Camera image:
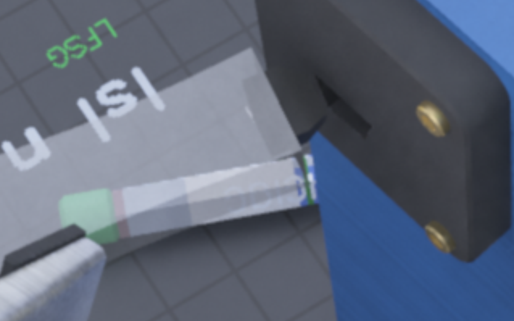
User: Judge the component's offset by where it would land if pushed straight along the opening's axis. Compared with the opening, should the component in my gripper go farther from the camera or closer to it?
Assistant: It should go farther from the camera.

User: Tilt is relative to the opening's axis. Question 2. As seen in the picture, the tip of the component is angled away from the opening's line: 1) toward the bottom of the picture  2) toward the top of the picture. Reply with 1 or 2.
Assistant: 1

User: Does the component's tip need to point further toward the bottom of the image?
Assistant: No

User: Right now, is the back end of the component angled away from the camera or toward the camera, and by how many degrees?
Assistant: Away from the camera, 8 degrees

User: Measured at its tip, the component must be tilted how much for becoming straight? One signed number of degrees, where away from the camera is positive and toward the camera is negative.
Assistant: +8°

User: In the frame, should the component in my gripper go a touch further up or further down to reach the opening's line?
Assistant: down
